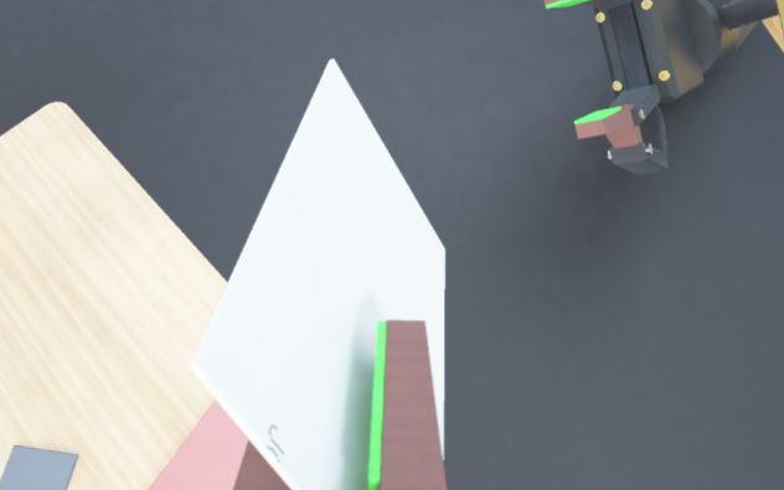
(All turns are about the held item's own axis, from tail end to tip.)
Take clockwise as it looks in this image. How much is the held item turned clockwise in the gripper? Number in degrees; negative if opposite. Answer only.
-28
